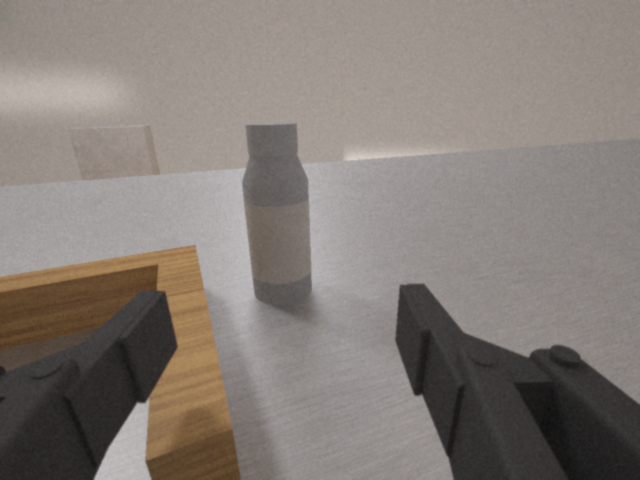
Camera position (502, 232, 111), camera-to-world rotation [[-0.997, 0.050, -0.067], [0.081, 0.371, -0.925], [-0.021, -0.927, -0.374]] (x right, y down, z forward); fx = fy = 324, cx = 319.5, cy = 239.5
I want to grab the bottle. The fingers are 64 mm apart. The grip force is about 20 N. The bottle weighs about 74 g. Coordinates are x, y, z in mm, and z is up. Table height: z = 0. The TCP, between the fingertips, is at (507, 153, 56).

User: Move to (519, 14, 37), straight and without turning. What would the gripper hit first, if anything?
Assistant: The U-shaped wooden block
